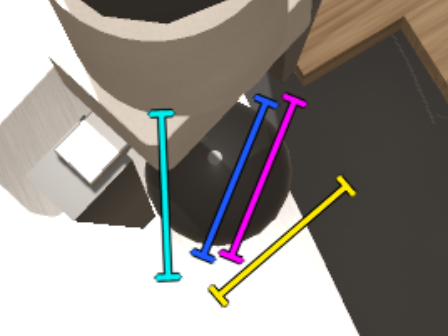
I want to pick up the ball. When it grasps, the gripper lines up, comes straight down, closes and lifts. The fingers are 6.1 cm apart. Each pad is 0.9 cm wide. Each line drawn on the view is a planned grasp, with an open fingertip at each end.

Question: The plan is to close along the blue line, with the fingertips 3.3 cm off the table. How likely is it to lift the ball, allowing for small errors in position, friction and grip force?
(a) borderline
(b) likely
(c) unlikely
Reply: b
